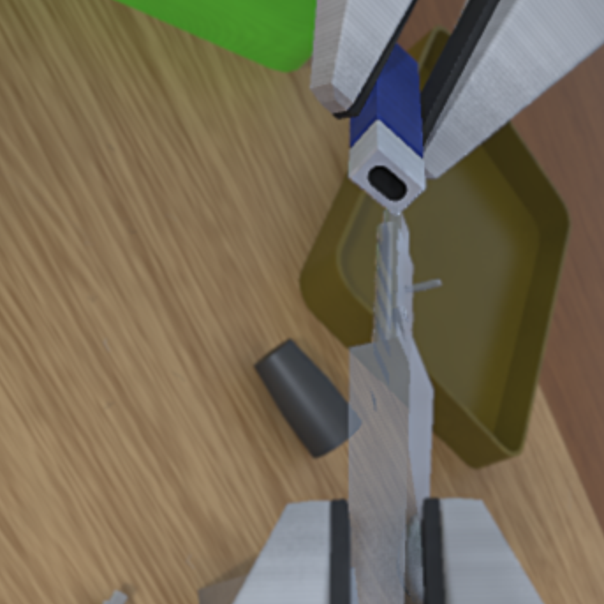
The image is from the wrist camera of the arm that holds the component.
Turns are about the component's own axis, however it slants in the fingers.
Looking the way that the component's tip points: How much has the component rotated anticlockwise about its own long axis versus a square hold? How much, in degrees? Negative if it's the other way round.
18

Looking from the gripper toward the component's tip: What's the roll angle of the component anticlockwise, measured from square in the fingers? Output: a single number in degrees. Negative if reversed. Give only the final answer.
18
